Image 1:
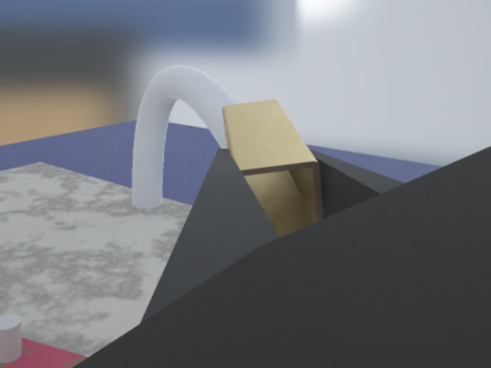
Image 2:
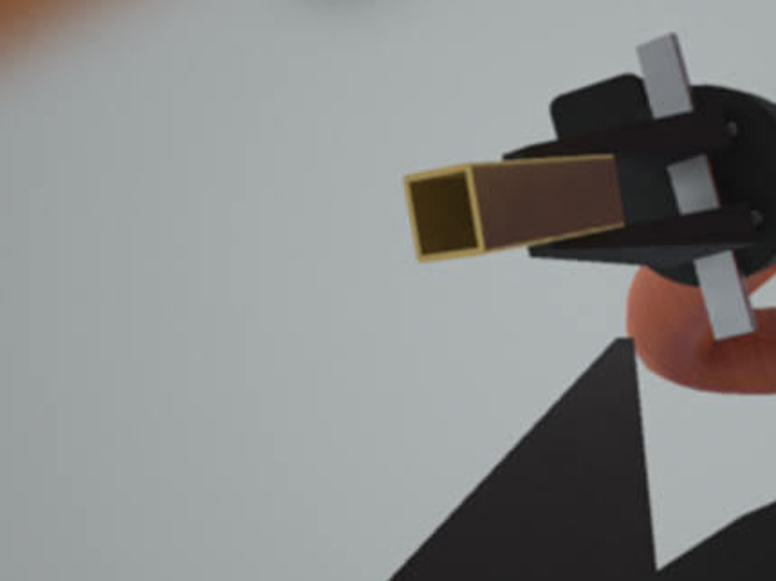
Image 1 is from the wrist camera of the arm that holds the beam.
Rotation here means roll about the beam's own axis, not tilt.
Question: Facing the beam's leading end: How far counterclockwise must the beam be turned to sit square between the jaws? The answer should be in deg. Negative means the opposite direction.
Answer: 8
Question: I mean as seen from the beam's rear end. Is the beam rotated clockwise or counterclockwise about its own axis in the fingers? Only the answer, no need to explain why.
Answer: Counterclockwise
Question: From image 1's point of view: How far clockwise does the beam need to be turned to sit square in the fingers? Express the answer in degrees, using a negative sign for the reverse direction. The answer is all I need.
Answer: 8
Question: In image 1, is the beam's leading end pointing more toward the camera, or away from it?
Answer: Away
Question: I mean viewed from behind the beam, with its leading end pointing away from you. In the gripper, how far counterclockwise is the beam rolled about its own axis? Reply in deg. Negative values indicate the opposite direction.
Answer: 8
